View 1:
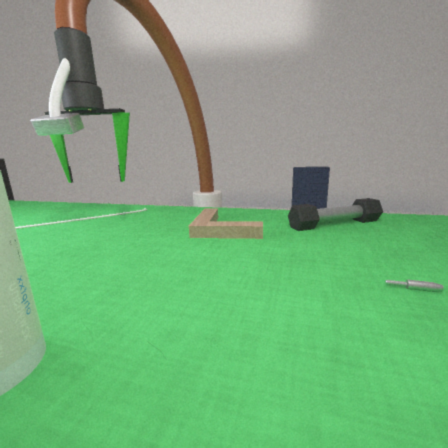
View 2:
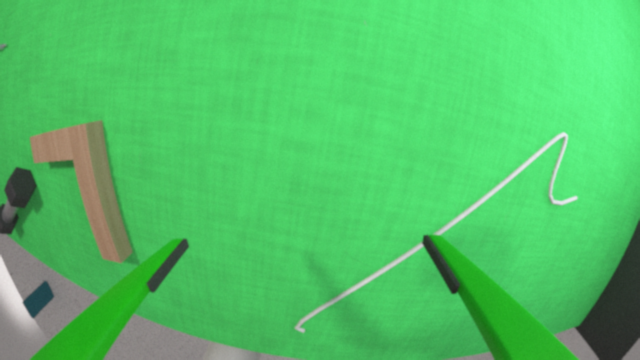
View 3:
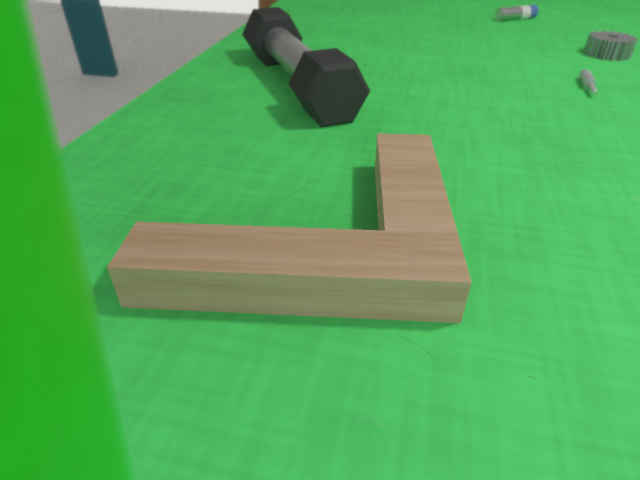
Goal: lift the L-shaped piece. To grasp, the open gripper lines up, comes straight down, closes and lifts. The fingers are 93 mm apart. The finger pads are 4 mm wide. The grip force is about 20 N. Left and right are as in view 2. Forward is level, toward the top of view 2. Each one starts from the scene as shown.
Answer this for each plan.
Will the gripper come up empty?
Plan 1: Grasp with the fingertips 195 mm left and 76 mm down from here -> No
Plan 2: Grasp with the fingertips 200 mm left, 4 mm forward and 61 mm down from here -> Yes
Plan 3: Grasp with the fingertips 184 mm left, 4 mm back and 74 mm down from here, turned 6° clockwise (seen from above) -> No
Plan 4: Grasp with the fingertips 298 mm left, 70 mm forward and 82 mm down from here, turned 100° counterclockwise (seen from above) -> Yes
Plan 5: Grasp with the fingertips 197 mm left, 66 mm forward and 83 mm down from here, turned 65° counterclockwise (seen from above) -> Yes
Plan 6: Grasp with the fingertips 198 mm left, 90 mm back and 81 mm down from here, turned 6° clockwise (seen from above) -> Yes
